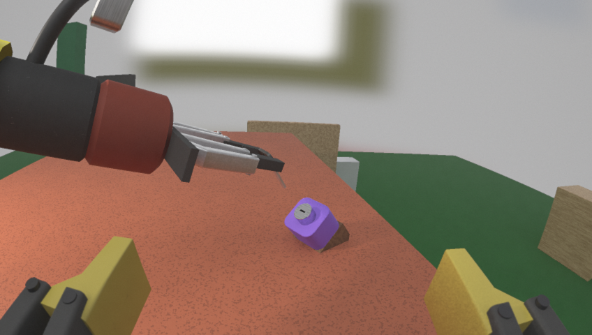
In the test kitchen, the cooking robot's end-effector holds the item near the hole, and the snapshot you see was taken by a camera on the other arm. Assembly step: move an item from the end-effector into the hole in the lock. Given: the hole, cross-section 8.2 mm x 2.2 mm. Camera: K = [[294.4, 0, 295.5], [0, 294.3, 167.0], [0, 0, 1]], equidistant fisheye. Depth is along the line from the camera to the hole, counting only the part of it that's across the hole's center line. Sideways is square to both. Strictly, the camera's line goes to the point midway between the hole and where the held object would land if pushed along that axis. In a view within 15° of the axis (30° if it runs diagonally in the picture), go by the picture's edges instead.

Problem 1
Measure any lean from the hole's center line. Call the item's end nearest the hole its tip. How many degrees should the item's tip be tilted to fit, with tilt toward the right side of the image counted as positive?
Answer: 6°
